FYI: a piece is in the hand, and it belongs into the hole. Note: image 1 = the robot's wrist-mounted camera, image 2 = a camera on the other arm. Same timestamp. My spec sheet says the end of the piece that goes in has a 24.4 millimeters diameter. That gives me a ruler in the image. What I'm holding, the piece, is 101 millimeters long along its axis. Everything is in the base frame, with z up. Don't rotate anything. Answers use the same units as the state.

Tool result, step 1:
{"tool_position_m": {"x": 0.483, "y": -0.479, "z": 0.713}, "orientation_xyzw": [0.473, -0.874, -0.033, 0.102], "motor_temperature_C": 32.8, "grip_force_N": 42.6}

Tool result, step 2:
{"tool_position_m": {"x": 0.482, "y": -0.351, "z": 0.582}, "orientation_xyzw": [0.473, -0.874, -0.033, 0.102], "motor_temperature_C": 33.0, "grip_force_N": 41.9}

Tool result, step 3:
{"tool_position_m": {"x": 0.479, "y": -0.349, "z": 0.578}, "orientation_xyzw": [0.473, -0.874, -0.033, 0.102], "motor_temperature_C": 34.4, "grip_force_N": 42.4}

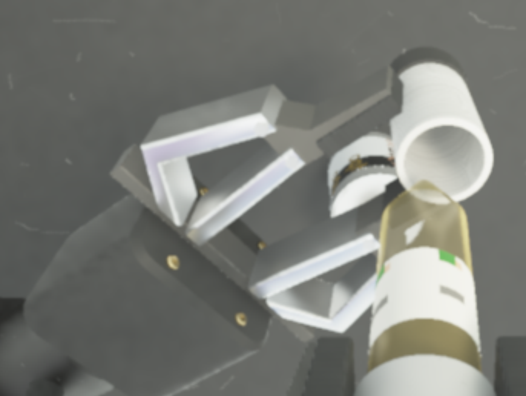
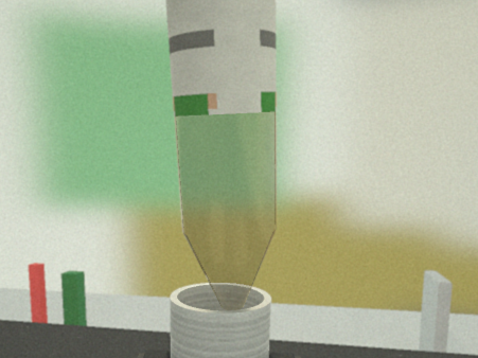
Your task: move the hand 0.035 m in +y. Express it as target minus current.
{"x": 0.000, "y": 0.035, "z": 0.000}
